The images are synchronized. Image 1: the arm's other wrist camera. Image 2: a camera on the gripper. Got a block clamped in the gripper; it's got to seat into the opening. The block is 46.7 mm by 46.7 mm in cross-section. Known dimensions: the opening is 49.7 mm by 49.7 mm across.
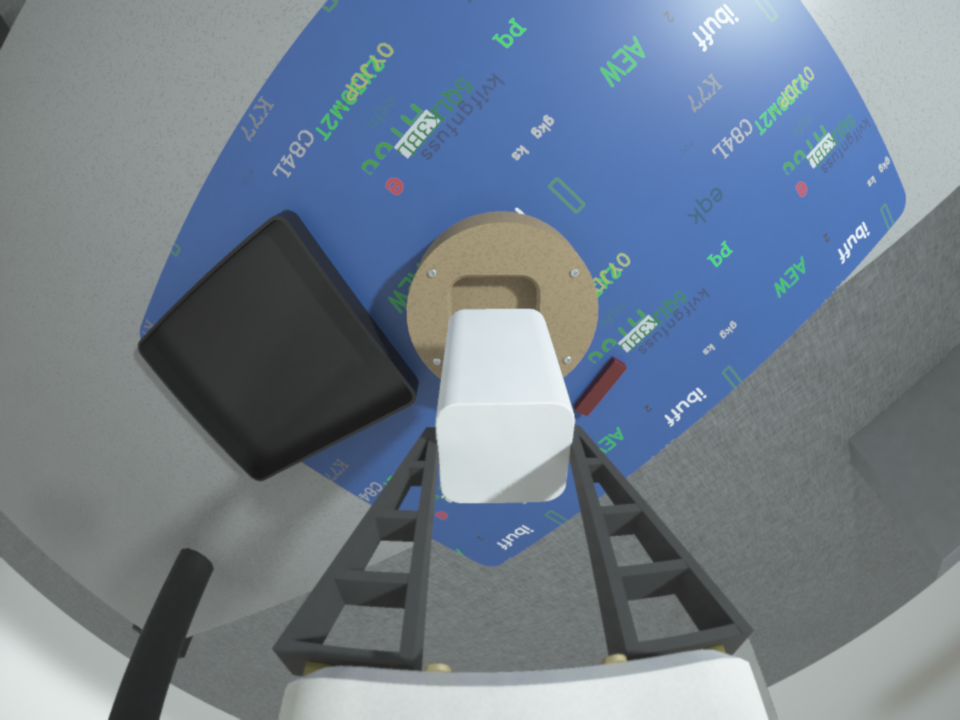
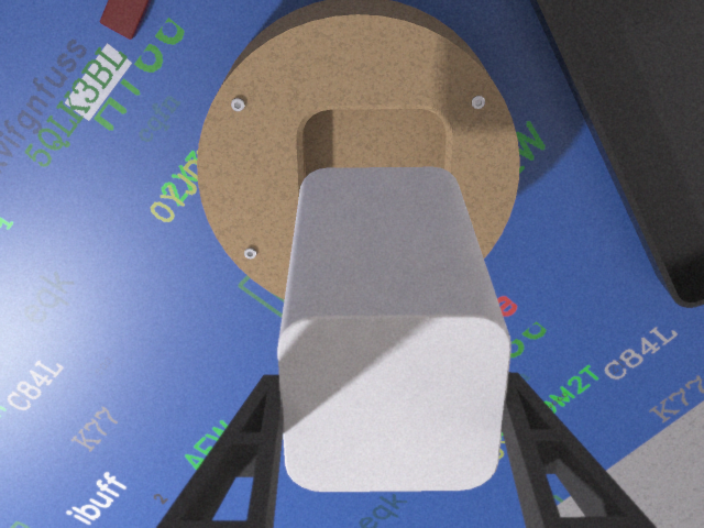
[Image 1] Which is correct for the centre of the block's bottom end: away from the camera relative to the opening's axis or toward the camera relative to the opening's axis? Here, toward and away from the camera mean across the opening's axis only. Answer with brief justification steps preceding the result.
Image 1: leading end at (496, 352), opening at (493, 318)
Image 2: leading end at (379, 239), opening at (374, 179)
Let g be the gap along the axis, d the offset away from image 1's camera, and s the offset to the right in image 1
s ≈ 0.0 mm
In image 1 it looks 16.8 mm out along the axis: 0.4 g + 0.92 d = 16.8
In image 2 it looks 18.0 mm out along the axis: 0.38 g - 0.92 d = 18.0
Solving: g = 44.6 mm, d = -1.1 mm
=> Toward
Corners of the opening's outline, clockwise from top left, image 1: (449, 278), (537, 278), (534, 355), (452, 356)
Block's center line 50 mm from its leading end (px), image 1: (501, 410)
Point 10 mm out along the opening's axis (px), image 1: (494, 325)
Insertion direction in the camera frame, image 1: [-0.01, -0.48, 0.88]
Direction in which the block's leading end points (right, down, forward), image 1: [0.00, -0.48, 0.88]
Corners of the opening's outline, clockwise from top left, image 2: (300, 111), (448, 110), (441, 241), (306, 243)
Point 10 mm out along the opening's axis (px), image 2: (375, 190)
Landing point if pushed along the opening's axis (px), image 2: (374, 182)
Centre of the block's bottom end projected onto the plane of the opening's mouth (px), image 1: (493, 316)
